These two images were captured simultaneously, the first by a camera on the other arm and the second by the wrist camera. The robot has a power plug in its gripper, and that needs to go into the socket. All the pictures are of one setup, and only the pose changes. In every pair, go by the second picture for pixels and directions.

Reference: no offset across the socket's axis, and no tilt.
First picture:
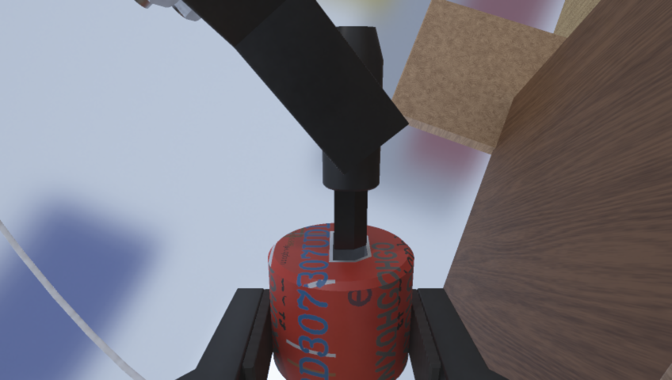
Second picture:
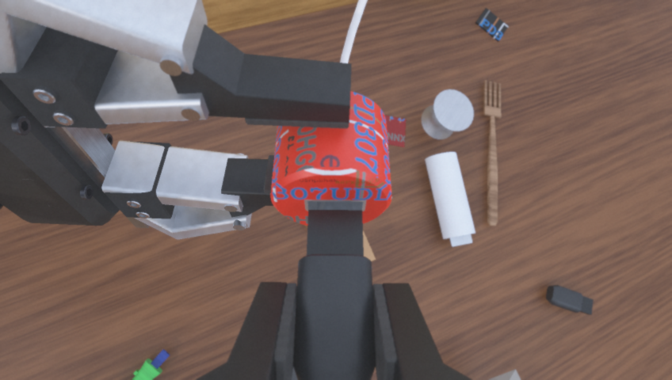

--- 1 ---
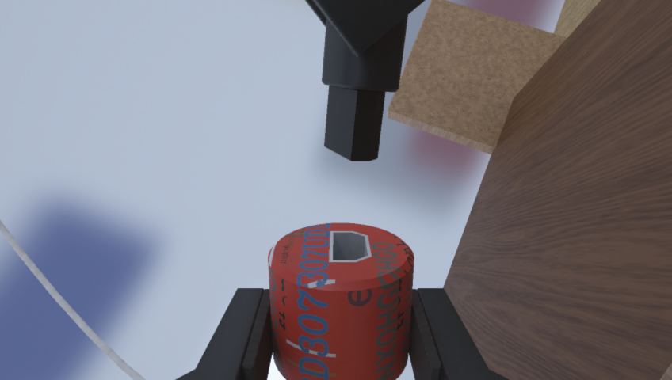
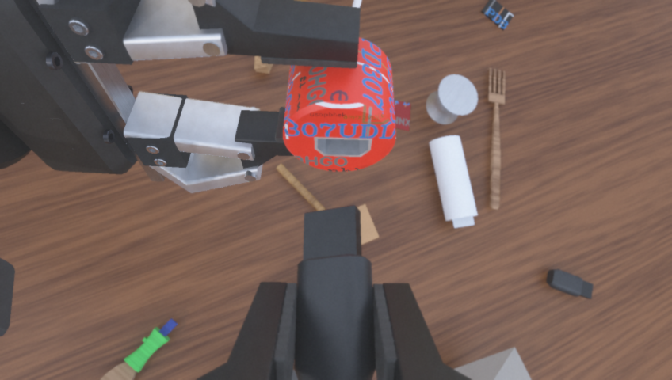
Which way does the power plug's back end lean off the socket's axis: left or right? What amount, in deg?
right, 2°
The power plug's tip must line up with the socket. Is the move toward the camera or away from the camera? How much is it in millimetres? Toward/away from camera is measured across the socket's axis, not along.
toward, 0.1 mm
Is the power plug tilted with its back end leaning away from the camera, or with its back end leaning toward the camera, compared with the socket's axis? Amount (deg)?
away, 5°
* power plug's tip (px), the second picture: (334, 213)
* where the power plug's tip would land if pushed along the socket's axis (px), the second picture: (335, 147)

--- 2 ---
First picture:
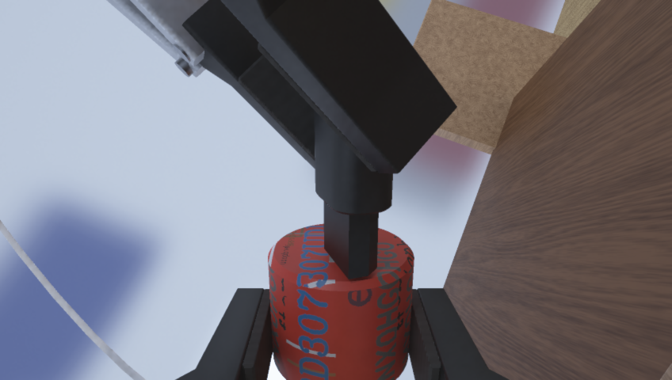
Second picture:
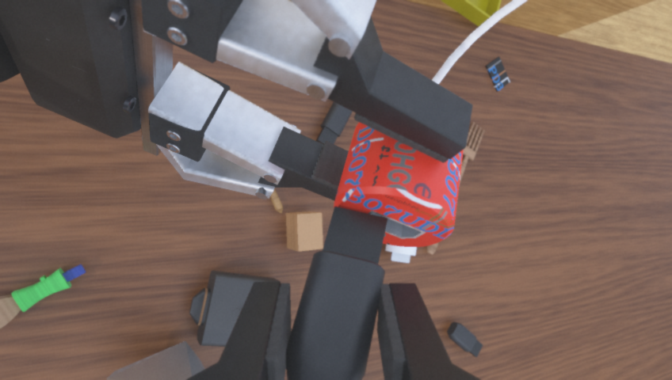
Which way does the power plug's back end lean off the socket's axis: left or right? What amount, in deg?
0°
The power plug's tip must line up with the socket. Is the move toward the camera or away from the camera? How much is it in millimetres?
away, 3.3 mm
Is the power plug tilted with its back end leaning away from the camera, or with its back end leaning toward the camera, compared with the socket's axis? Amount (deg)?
0°
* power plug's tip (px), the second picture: (360, 217)
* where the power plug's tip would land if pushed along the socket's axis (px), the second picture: (361, 214)
